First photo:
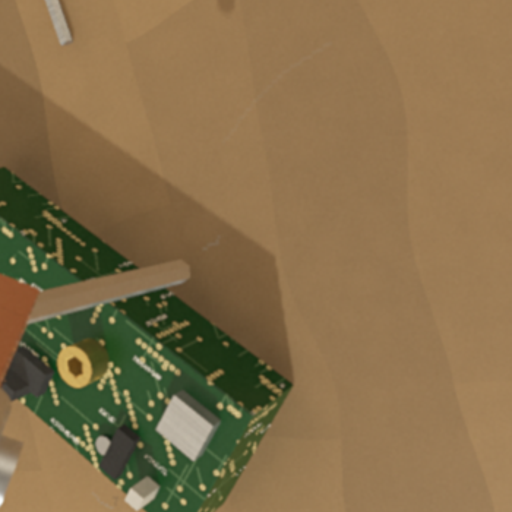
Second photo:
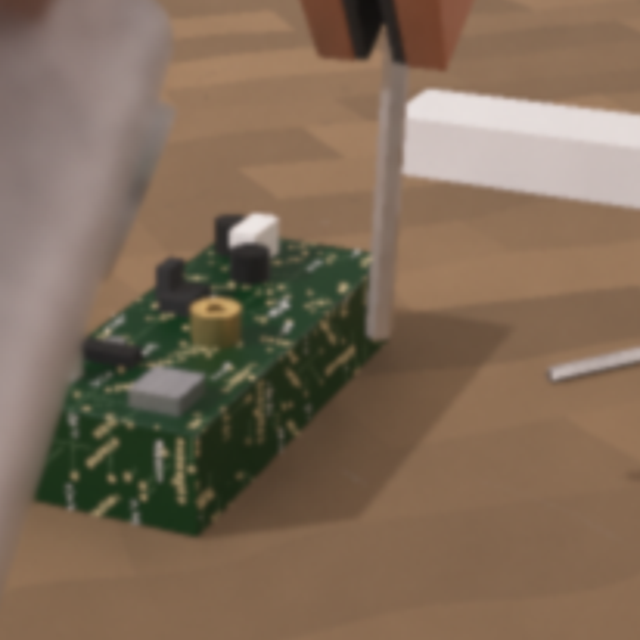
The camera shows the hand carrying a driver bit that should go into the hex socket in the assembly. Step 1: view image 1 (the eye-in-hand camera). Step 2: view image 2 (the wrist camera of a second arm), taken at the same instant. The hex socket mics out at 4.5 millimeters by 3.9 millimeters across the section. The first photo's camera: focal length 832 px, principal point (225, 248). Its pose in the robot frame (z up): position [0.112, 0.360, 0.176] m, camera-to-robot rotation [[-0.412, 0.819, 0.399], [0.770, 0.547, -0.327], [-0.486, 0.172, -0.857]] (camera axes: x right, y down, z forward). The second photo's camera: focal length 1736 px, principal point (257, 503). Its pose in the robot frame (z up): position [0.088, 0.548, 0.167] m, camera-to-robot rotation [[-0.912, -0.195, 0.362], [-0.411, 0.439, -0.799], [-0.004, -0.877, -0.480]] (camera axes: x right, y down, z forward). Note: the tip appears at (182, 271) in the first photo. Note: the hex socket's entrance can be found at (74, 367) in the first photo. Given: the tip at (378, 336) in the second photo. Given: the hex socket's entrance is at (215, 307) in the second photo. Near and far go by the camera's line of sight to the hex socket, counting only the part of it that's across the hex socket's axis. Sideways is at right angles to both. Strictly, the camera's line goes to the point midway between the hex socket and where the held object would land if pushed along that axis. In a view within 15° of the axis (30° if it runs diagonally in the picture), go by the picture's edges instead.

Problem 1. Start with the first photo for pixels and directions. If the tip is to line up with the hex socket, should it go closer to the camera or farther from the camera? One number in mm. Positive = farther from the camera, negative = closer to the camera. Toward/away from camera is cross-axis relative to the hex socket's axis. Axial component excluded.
37.6
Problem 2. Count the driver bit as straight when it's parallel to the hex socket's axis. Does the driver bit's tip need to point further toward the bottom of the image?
No
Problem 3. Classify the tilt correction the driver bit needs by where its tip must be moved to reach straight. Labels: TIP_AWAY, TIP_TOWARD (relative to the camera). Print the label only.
TIP_AWAY
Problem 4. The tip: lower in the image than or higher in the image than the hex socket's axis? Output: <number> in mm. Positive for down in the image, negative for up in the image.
-8.6
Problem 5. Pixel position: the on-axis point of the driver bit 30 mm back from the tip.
(55, 302)
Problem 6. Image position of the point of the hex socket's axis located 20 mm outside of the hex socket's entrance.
(2, 399)
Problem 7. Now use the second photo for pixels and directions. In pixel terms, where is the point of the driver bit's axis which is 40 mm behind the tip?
(395, 79)
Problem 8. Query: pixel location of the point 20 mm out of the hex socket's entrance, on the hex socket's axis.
(213, 196)
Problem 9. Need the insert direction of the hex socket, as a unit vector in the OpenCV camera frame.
[0.00, 0.88, 0.48]
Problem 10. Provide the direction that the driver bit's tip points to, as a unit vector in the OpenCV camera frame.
[-0.03, 0.91, 0.41]
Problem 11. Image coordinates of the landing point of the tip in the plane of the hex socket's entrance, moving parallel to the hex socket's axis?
(377, 374)
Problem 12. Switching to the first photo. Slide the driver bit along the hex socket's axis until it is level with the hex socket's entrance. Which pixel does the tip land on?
(201, 263)
